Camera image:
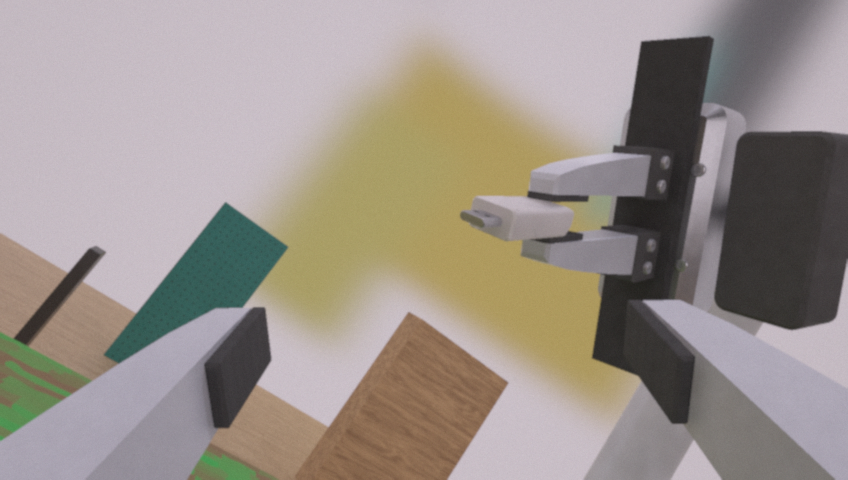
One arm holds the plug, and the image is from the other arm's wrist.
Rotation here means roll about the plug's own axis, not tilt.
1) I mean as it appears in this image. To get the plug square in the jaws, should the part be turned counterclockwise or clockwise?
counterclockwise
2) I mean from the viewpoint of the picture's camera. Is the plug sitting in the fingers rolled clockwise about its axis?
yes
